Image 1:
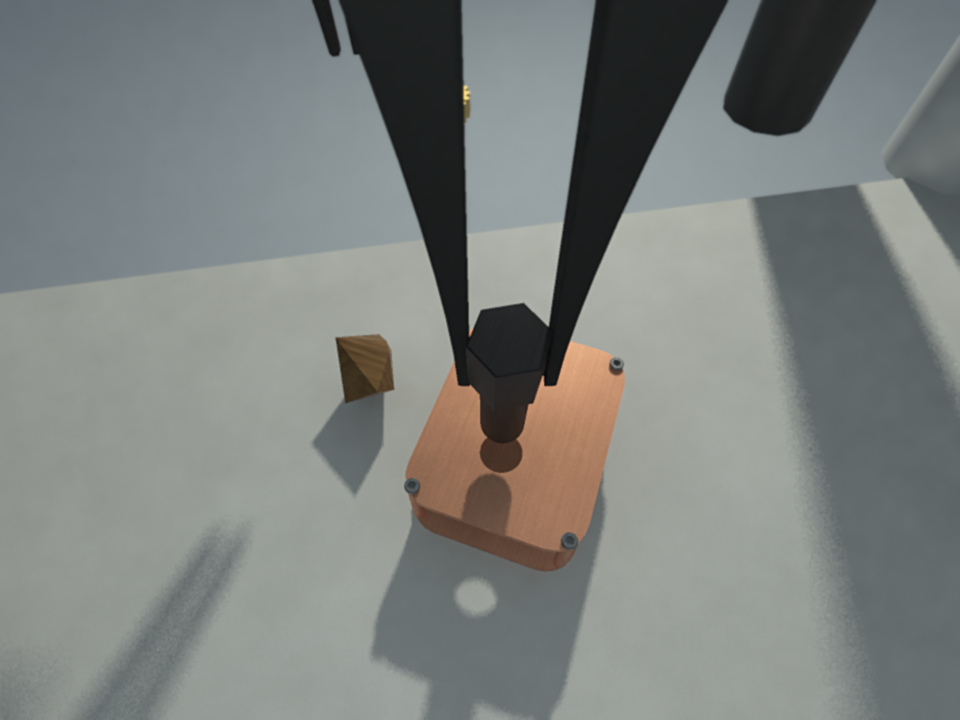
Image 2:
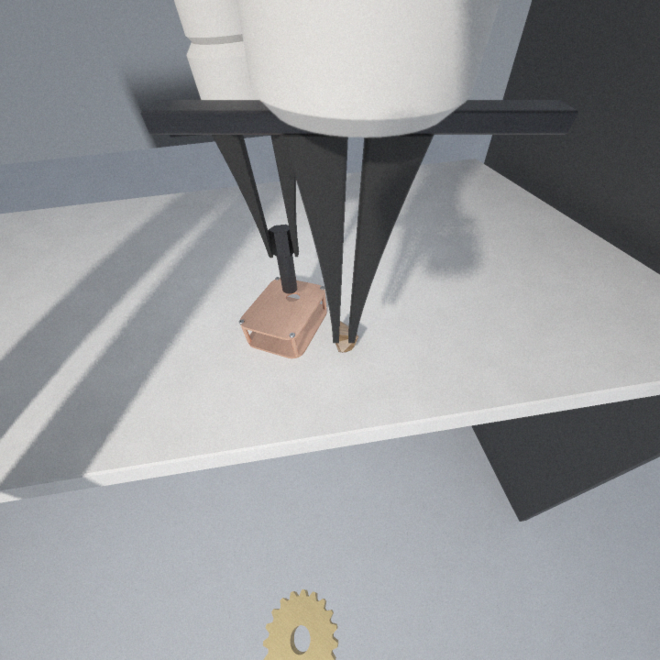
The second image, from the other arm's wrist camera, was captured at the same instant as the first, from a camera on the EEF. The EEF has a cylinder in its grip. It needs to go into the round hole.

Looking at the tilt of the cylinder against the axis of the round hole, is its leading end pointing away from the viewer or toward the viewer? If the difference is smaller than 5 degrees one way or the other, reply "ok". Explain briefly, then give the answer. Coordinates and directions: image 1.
If it were straight, the cylinder would be seen about 26° from end-on
It's seen about 19° from end-on
Its rear end leans 26 - 19 = 7° toward the viewer, so its leading end points away from the viewer
So: away
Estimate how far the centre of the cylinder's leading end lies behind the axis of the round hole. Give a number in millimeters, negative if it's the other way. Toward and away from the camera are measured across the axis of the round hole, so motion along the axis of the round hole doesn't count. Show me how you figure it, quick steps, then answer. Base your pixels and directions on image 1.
Image 1: leading end at [502, 423], round hole at [501, 452]
Image 2: leading end at [290, 290], round hole at [292, 296]
Let g be the gap along the axis, d the offset away from image 1's camera, and s the offset to the right in image 1
s ≈ -0.5 mm
In image 1 it looks 10.9 mm out along the axis: 0.4 g + 0.92 d = 10.9
In image 2 it looks 7.0 mm out along the axis: 0.78 g - 0.59 d + 0.21 s = 7.0
Solving: g = 13.6 mm, d = 5.9 mm
So: 5.9
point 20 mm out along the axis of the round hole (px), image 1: [502, 430]
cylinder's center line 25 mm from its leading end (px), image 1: [504, 399]
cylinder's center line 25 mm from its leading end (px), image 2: [287, 270]
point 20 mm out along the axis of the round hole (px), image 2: [290, 283]
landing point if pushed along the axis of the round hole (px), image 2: [292, 300]
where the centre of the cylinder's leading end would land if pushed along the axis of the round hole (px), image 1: [501, 438]
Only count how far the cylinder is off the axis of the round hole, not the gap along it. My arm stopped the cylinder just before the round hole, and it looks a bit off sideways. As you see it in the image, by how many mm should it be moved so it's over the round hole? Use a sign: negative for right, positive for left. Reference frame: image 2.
-1.6 mm
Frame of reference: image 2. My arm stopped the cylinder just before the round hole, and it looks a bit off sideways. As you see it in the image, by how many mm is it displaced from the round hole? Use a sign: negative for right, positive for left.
+1.6 mm
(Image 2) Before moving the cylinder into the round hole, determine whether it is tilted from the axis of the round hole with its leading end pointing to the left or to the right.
left
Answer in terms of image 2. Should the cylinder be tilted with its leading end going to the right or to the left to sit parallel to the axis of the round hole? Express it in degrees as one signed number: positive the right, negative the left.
2
